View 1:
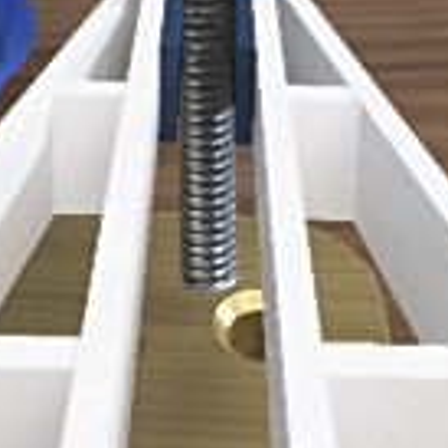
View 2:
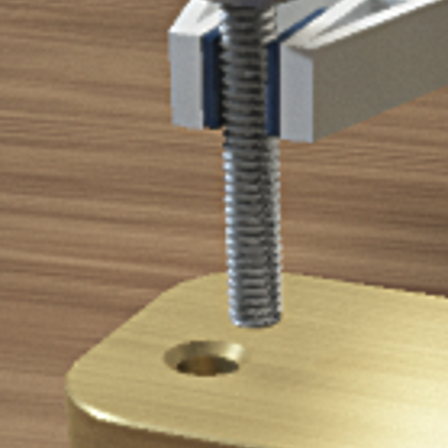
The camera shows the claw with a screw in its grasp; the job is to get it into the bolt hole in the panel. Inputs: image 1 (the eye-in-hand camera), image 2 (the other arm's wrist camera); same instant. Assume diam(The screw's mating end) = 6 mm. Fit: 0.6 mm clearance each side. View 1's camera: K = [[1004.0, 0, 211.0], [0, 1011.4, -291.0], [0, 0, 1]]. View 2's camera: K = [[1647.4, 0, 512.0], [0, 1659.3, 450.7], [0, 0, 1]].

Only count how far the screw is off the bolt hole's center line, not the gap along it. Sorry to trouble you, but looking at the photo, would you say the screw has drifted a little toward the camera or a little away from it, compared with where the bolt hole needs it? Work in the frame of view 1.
toward
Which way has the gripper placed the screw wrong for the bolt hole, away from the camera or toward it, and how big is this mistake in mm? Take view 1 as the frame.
Toward the camera, 1 mm.
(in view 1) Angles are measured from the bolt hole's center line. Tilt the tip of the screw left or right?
Left
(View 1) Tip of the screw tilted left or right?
Right
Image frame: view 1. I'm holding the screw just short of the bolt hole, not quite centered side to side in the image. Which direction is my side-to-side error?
Leftward.
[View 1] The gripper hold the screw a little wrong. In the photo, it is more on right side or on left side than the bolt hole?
Left side
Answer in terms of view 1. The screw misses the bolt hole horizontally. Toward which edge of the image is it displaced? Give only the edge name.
left
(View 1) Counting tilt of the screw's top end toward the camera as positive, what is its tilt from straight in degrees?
-6°
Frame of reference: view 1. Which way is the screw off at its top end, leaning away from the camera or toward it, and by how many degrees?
Away from the camera, 6°
